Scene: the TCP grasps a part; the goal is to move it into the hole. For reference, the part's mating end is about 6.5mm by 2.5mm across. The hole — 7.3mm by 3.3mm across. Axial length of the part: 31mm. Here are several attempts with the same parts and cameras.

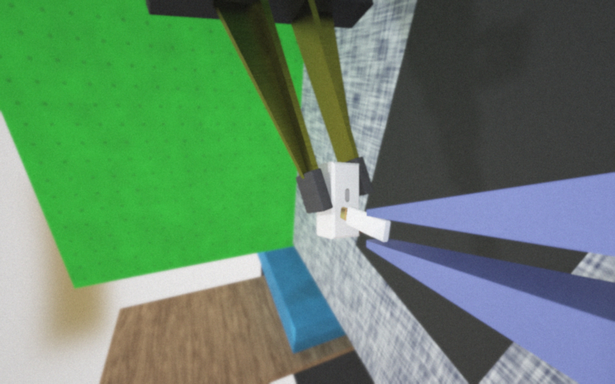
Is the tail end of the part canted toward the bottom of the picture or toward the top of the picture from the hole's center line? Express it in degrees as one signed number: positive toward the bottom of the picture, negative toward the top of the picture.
10

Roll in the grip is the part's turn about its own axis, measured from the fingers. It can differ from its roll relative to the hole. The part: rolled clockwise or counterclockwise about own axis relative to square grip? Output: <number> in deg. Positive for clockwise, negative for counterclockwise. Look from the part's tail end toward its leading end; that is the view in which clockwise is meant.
1

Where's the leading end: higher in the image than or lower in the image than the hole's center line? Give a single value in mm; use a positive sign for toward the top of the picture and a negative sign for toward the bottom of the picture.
-9.3

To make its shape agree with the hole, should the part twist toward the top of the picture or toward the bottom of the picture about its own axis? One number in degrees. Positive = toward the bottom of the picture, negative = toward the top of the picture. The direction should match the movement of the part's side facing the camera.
1

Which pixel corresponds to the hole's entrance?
(347, 195)

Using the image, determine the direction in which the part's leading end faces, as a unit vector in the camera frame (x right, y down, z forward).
[-0.45, -0.18, 0.87]

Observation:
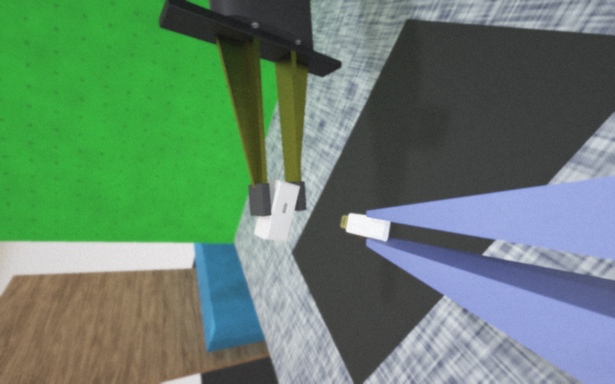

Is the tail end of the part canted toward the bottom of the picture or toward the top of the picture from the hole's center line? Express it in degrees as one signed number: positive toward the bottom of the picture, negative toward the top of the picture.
-3

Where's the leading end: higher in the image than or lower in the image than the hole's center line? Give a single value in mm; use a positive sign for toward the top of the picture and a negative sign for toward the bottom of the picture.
1.7

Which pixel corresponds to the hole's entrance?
(285, 208)

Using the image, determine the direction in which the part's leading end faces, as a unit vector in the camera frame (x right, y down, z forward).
[-0.43, 0.00, 0.90]

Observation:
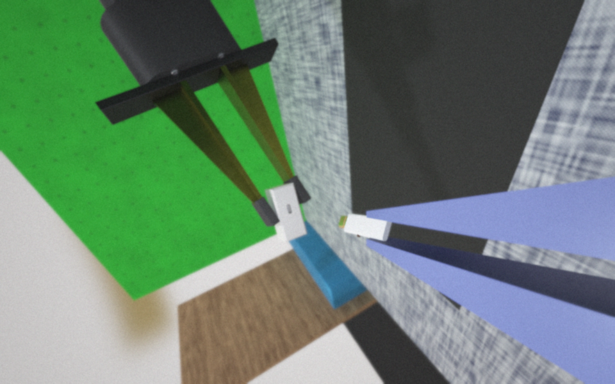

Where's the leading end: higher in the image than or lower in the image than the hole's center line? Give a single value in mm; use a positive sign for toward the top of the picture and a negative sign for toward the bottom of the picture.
-2.1

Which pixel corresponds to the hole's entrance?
(289, 208)

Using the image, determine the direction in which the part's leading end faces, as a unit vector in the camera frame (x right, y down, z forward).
[-0.48, -0.01, 0.88]

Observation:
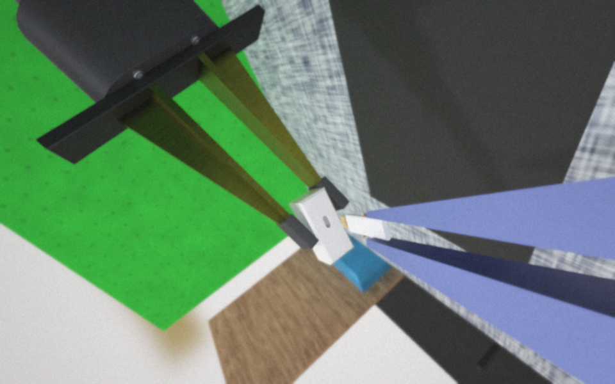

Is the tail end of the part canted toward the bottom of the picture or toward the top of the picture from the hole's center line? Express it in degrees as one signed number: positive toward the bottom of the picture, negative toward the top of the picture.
3

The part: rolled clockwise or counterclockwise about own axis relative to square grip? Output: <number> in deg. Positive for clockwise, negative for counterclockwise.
-19

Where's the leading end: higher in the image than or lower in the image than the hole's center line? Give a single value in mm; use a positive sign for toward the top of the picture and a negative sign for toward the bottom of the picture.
1.0

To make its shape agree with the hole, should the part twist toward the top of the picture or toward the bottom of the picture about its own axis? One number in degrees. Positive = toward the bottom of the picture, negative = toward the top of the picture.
10

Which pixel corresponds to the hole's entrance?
(326, 221)

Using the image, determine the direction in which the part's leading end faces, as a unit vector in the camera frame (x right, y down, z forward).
[-0.43, 0.00, 0.90]

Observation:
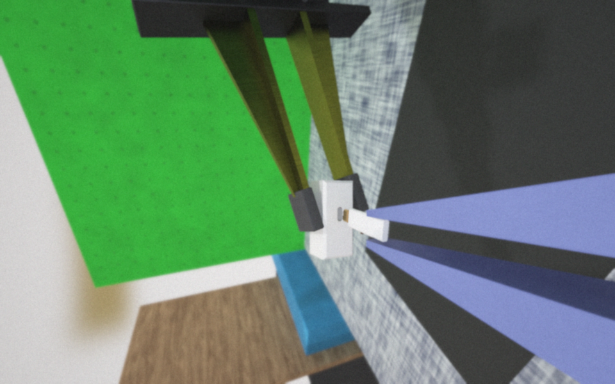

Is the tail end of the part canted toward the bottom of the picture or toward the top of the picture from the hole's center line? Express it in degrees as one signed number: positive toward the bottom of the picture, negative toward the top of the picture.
8

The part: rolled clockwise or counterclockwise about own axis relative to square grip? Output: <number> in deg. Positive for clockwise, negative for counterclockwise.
0

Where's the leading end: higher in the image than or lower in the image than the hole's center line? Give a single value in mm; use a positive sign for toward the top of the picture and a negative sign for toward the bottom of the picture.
-0.1

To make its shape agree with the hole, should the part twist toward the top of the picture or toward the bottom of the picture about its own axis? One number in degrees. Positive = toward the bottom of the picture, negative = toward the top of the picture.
0

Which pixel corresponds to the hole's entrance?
(340, 214)

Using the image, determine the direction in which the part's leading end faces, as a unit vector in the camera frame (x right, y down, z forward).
[-0.39, -0.13, 0.91]

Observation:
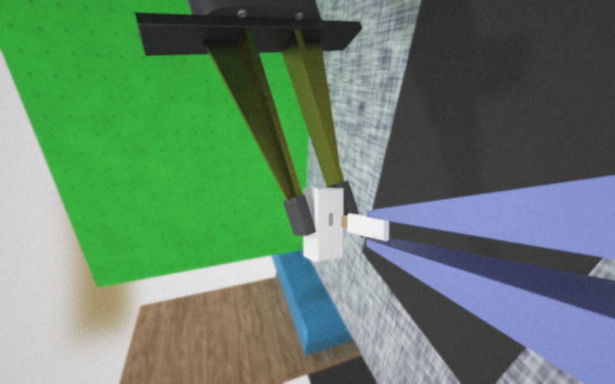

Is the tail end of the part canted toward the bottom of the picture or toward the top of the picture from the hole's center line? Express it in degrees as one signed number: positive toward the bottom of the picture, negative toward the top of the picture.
0

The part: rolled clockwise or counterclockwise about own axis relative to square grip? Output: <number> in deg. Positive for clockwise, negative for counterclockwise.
0

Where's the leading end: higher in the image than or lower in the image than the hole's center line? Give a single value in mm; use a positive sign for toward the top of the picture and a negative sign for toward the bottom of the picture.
0.0

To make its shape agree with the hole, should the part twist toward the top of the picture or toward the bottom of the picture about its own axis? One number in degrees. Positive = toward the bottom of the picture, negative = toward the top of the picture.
0

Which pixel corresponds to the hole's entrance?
(331, 219)

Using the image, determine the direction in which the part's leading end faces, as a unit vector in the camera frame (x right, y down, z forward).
[-0.43, 0.00, 0.90]
